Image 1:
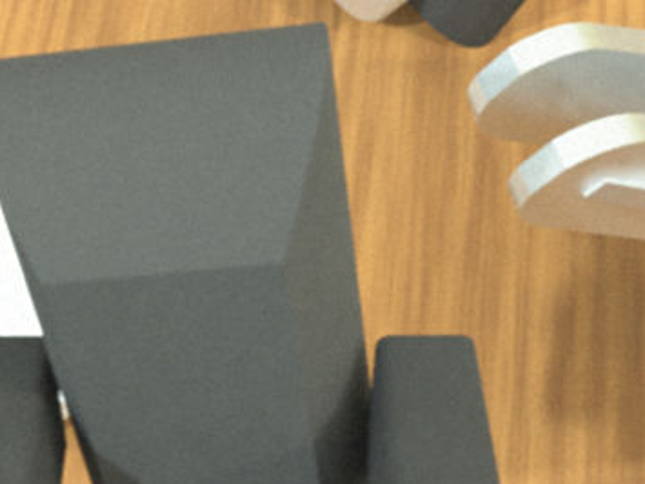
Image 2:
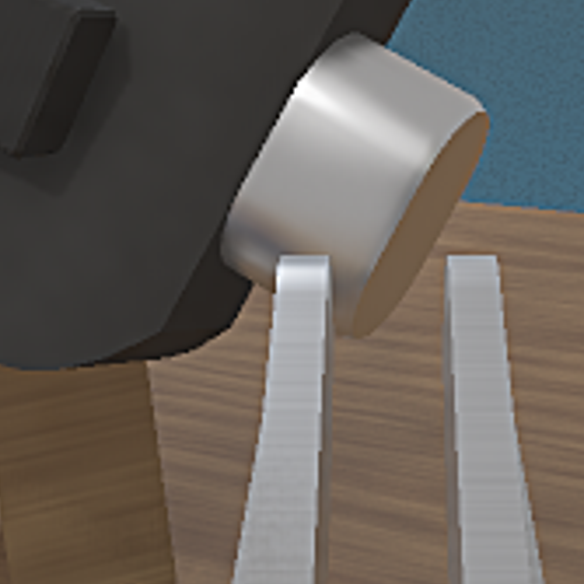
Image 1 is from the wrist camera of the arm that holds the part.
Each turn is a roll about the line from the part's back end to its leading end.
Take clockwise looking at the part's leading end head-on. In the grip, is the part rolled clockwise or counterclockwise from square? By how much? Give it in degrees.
clockwise, 8 degrees

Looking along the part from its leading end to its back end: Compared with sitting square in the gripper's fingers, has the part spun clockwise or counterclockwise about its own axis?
clockwise

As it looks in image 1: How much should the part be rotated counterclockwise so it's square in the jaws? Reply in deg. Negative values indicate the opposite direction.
-8

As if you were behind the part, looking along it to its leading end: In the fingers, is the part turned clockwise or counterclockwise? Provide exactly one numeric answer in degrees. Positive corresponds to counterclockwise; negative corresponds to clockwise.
8
